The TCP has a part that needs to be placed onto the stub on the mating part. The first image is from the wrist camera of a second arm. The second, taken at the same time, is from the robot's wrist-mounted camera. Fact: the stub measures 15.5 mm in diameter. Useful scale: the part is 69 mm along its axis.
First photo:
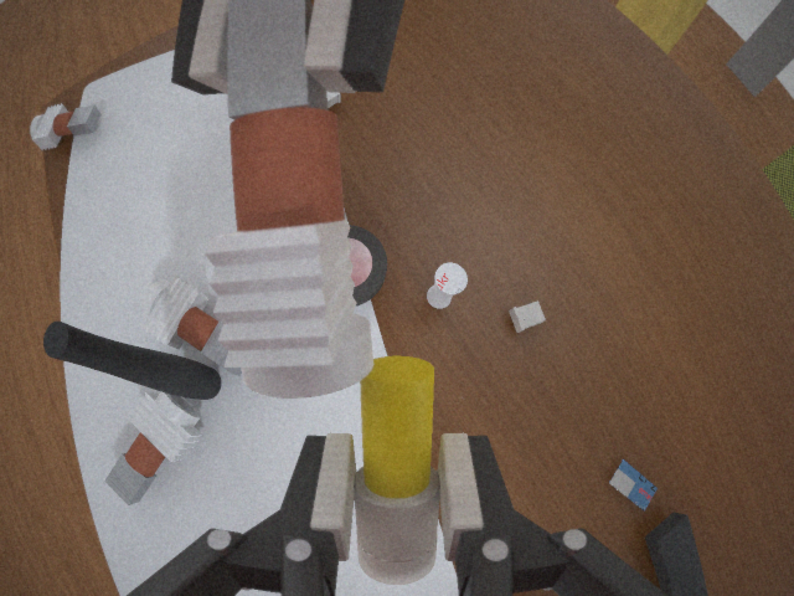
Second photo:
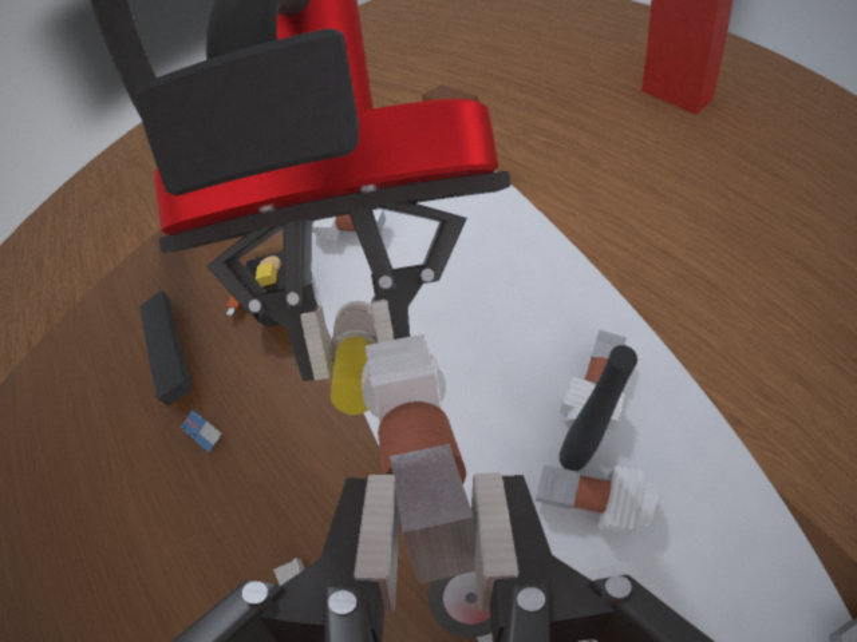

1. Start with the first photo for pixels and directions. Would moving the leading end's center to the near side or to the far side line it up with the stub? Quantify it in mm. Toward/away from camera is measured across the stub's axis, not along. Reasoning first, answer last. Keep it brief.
The first photo: leading end at (308, 369), stub at (396, 368)
The second photo: leading end at (401, 377), stub at (353, 396)
Let g be the gap along the axis, d the offset away from the first photo's camera, and s the offset to the right in the first photo
s ≈ -18.0 mm
In the first photo it looks -0.3 mm out along the axis: 0.93 g + 0.36 d + 0.04 s = -0.3
In the second photo it looks -7.0 mm out along the axis: 0.59 g + 0.75 d + 0.3 s = -7.0
Solving: g = 1.8 mm, d = -3.6 mm
Answer: 3.6 mm to the far side
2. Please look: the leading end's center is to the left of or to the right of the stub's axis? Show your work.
Leading end at (308, 369), stub at (396, 368)
Gap along the axis ≈ 1.9 mm
Pushed straight on, it lands at (308, 377)
Its miss has a component of 88.8 px left
Scale that way ≈ 4.94 px/mm
Offset = 88.8 / 4.94 = 18.0 mm
Answer: Left
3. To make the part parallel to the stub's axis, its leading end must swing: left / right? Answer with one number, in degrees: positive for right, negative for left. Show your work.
Leading end at (308, 369)
50 mm back along its center line: (282, 106)
If it were straight, that would be at (302, 106)
The difference has a component of 18.3 px left
At about 5.38 px/mm, that's 18.3 / 5.38 = 3.4 mm
Its tail end leans asin(3.4 / 50) = 4° that way, so its leading end points right
Answer: -4
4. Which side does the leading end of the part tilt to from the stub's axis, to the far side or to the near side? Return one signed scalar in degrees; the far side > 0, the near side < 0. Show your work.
If it were straight, the part would be seen about 69° from end-on
It's seen about 68° from end-on
Its tail end leans 69 - 68 = 1° to the near side, so its leading end points to the far side
Answer: 1
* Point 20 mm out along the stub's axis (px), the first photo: (396, 272)
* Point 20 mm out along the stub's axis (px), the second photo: (351, 435)
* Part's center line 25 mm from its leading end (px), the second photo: (412, 424)
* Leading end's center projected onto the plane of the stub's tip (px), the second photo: (401, 374)
